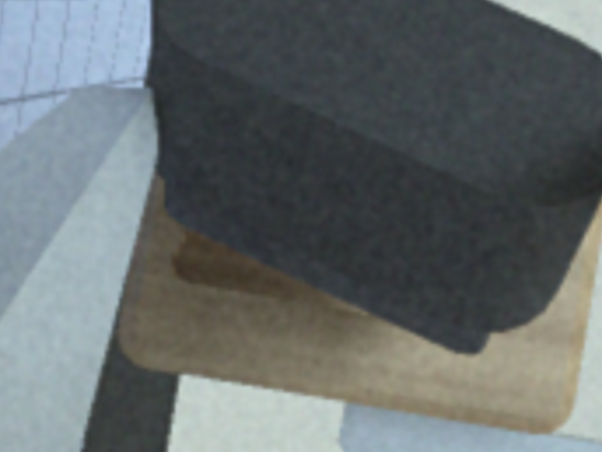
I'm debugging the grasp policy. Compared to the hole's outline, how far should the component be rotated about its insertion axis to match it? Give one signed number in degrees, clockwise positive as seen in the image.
-17°
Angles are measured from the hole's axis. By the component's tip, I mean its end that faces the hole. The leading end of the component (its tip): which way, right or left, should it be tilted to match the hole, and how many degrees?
Right, 3°
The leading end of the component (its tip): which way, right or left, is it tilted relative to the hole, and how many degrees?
Left, 3°
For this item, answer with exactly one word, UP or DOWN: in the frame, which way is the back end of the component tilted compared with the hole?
UP
